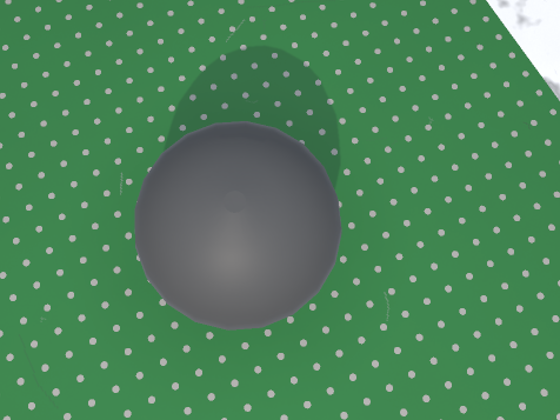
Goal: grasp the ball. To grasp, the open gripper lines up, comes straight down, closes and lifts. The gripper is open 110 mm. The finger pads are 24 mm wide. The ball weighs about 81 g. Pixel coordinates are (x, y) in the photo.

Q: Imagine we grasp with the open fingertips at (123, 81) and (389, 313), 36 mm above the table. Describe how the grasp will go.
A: It's held firmly, and lifts cleanly.
